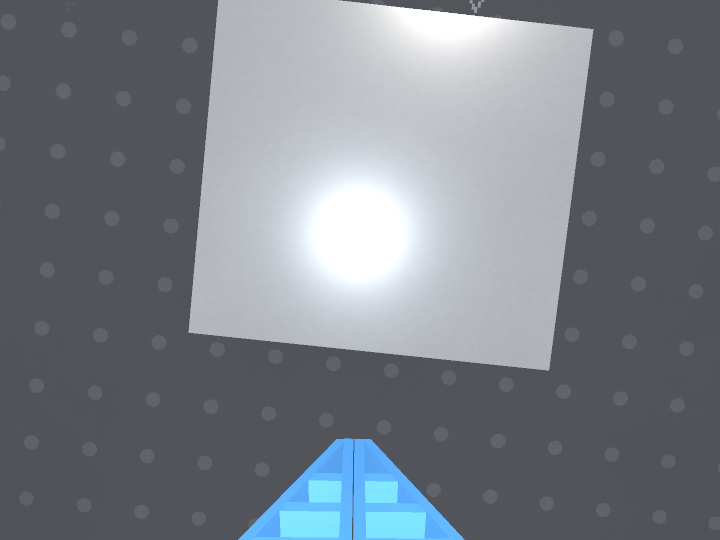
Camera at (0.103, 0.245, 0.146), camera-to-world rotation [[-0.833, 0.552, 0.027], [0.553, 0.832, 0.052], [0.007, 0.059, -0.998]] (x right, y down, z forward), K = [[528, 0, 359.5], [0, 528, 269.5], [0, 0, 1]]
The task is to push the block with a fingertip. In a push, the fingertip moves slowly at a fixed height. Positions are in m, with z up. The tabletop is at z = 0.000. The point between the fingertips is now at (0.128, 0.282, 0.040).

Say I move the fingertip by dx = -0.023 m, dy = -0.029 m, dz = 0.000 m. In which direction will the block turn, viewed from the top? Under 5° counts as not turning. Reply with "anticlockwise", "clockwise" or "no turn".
no turn

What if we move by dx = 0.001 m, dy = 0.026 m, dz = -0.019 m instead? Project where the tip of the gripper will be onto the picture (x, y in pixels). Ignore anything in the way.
(410, 514)

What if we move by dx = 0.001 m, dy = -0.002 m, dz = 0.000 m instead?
(347, 450)

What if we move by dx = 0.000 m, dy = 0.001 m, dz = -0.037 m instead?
(356, 403)

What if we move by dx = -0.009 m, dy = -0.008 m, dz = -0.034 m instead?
(365, 360)

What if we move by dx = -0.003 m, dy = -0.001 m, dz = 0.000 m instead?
(363, 441)
